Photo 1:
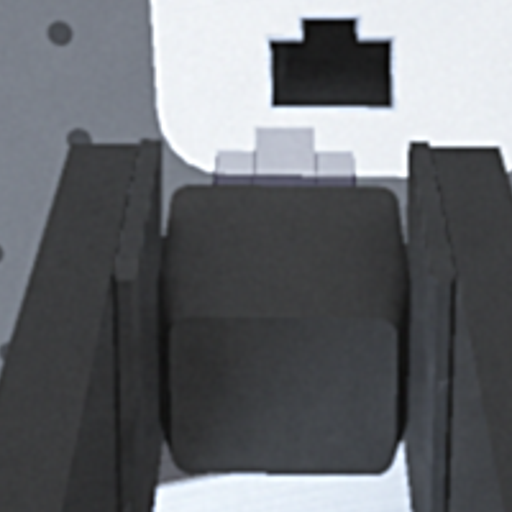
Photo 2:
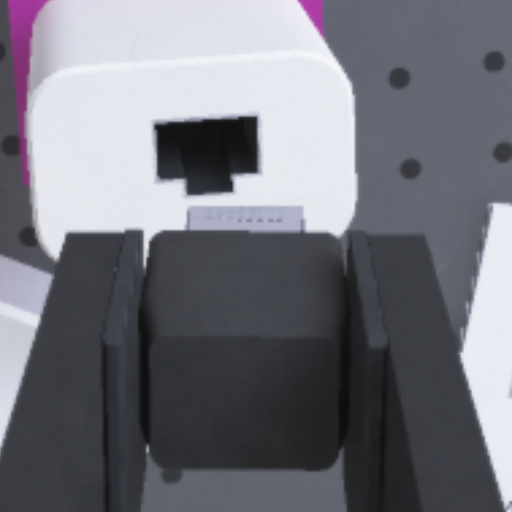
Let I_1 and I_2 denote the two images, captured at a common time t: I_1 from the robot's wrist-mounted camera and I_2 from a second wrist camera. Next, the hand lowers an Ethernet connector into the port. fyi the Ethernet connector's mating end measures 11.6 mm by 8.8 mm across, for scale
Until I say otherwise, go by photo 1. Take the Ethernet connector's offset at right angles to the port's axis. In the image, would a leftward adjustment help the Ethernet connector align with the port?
No
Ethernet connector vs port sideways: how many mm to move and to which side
1.2 mm, right
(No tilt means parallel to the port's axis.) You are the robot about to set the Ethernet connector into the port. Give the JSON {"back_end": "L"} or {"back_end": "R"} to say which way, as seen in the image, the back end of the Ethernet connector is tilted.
{"back_end": "R"}
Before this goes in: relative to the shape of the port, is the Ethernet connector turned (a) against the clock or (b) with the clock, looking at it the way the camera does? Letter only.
b
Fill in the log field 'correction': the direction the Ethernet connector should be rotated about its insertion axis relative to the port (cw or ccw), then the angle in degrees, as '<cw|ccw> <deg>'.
ccw 3
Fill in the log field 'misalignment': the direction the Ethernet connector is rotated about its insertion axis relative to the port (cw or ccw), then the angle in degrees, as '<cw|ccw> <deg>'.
cw 3
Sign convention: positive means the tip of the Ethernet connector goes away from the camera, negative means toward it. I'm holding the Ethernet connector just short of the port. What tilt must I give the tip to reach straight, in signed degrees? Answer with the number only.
-2
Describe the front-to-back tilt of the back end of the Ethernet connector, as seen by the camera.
Leaning toward the camera
